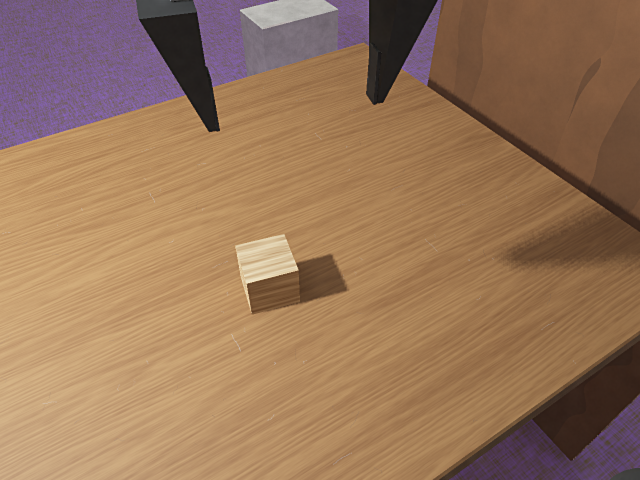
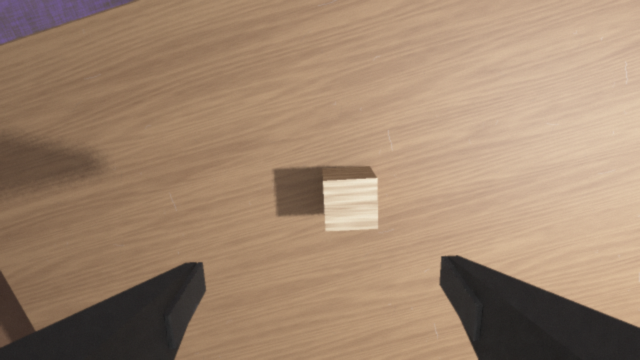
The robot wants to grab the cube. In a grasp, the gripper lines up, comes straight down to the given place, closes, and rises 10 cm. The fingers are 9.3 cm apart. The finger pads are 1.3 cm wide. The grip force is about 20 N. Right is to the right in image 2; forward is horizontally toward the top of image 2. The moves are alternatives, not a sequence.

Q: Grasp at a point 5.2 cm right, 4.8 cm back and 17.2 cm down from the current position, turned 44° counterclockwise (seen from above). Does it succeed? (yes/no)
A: no

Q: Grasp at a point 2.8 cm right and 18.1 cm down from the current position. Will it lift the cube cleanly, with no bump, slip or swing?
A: Yes

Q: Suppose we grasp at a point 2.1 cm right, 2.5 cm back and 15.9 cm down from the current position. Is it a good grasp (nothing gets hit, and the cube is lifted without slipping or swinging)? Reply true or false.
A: true

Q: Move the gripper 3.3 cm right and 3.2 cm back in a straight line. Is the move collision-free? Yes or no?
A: Yes

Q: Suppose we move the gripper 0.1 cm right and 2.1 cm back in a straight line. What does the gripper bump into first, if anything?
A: Nothing

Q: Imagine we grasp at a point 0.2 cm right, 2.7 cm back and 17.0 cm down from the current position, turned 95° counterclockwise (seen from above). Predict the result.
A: It's held firmly, and lifts cleanly.

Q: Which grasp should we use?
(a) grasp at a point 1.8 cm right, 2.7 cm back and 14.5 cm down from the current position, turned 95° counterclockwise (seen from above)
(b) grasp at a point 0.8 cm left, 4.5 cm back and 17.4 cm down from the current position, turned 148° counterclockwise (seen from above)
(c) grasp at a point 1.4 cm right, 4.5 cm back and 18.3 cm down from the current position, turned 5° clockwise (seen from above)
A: (c)

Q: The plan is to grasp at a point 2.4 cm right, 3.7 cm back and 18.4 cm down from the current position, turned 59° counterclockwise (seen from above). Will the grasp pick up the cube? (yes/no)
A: yes

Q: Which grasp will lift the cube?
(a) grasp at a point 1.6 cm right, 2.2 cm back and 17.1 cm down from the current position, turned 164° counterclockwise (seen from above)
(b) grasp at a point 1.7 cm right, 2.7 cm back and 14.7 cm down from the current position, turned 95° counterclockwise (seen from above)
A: (a)
